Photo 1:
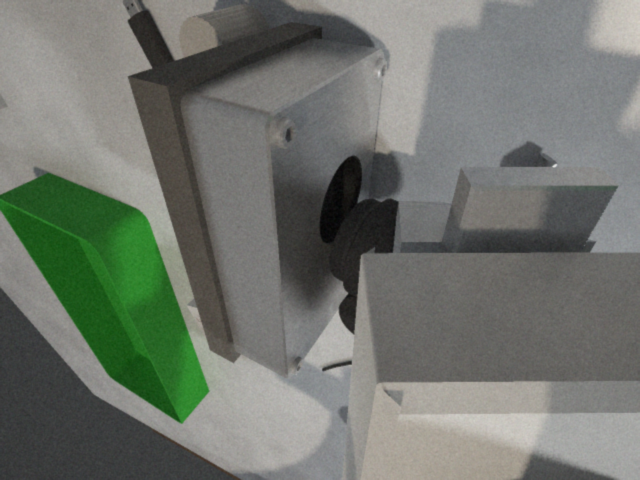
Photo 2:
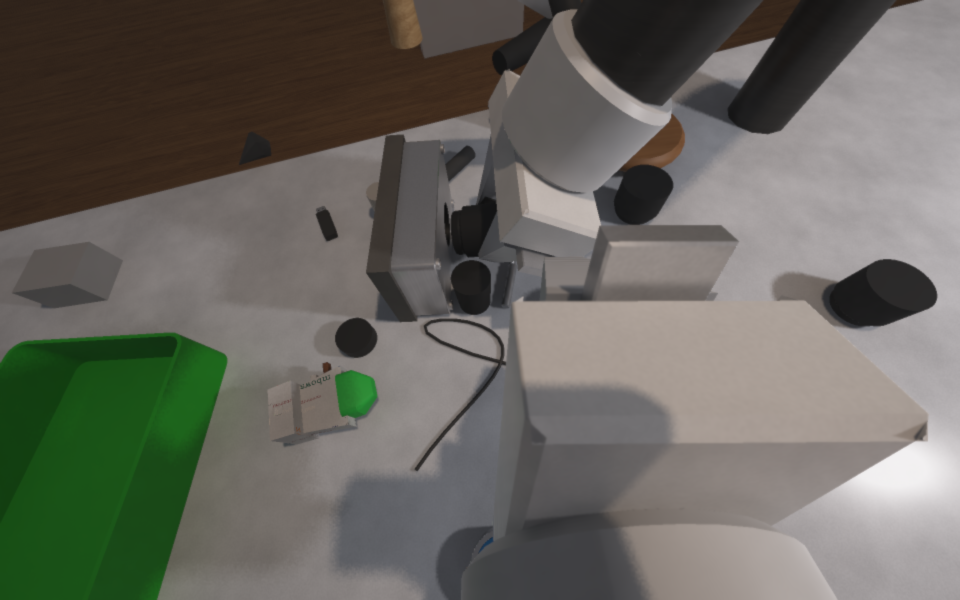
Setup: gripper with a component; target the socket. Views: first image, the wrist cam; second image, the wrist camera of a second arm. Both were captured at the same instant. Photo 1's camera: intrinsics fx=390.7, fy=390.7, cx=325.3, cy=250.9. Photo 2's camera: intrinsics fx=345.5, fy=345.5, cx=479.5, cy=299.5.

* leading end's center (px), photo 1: (352, 237)
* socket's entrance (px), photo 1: (342, 201)
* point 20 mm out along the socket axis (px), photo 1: (395, 218)
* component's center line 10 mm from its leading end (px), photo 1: (376, 249)
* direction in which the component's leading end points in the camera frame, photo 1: [-0.82, -0.42, 0.40]
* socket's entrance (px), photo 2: (447, 224)
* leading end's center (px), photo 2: (455, 233)
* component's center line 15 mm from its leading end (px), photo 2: (476, 231)
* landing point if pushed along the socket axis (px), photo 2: (446, 233)
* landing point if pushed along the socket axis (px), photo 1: (336, 231)
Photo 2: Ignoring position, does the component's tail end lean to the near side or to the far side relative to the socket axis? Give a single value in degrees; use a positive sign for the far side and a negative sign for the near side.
-6
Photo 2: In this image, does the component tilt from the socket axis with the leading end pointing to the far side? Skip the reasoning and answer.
yes
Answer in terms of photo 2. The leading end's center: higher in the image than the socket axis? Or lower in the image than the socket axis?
lower
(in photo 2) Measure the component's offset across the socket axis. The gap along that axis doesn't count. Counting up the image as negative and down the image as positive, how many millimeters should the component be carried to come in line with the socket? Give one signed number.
-6.3 mm
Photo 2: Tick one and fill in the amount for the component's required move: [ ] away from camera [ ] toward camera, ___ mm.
Away from camera, 9.8 mm
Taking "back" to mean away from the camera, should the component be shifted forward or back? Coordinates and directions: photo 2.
back
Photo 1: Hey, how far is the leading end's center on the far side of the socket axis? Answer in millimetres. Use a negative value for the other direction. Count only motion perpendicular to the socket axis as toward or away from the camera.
4.0
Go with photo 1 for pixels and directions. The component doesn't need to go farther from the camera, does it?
No, it doesn't.
